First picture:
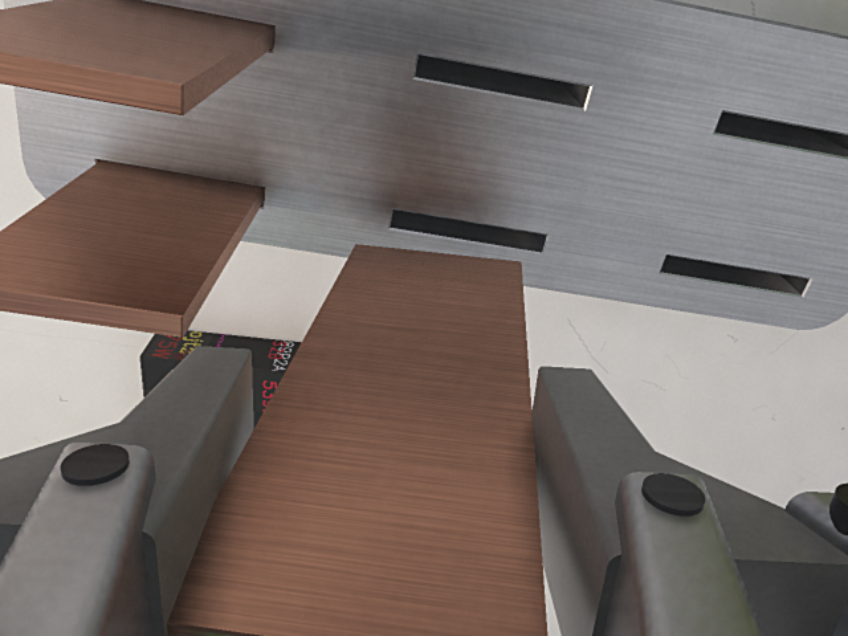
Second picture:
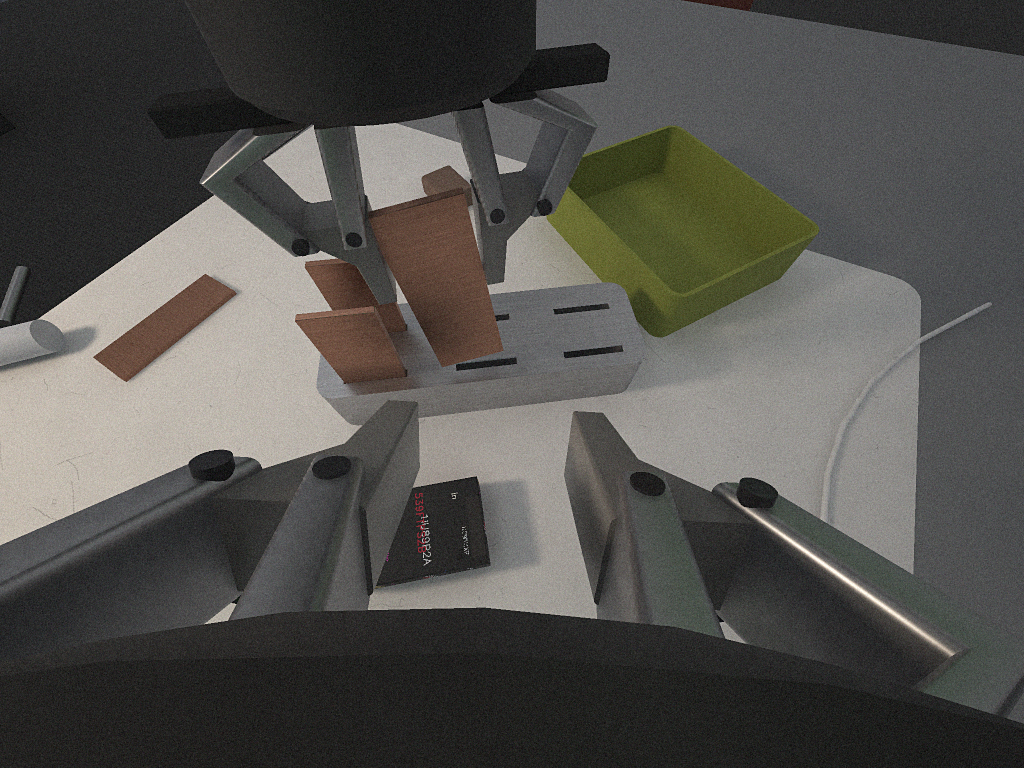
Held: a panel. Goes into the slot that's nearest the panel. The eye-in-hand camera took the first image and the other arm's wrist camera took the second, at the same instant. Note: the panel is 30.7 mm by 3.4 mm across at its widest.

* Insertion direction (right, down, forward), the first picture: [0.00, -0.50, 0.87]
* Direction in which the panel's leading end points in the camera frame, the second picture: [0.12, 0.49, 0.86]
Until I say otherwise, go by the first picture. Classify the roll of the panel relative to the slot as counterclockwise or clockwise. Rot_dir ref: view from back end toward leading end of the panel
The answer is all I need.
Counterclockwise
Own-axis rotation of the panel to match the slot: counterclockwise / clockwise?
Clockwise
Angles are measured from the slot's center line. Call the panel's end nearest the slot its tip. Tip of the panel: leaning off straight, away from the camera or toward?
Away
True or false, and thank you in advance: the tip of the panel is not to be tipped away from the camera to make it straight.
True
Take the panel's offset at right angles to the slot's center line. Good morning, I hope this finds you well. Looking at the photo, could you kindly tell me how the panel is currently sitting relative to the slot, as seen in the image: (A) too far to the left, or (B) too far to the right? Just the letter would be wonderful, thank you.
A
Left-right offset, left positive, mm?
6.6 mm
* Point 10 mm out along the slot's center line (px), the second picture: (485, 352)
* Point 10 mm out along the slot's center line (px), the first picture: (472, 252)
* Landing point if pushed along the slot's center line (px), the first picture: (436, 236)
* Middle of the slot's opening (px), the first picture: (469, 232)
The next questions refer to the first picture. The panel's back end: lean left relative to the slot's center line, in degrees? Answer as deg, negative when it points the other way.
+6
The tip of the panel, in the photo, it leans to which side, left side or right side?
right
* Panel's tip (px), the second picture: (472, 356)
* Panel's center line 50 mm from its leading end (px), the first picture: (401, 416)
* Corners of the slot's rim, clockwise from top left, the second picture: (455, 364), (515, 357), (516, 363), (456, 370)
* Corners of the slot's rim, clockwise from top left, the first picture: (393, 210), (547, 235), (542, 253), (390, 228)
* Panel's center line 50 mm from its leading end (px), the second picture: (443, 281)
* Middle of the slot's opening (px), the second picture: (486, 363)
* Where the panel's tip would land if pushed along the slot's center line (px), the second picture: (474, 368)
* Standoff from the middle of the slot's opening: 1.13 cm
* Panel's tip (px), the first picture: (437, 260)
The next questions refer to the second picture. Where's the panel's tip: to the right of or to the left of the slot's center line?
Left
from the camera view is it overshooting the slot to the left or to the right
to the left
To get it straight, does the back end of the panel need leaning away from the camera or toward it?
Toward the camera
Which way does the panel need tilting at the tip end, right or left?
Left
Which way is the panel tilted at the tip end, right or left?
Right
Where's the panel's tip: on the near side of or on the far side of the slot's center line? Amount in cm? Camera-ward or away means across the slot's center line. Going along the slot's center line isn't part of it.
Near side, 0.19 cm
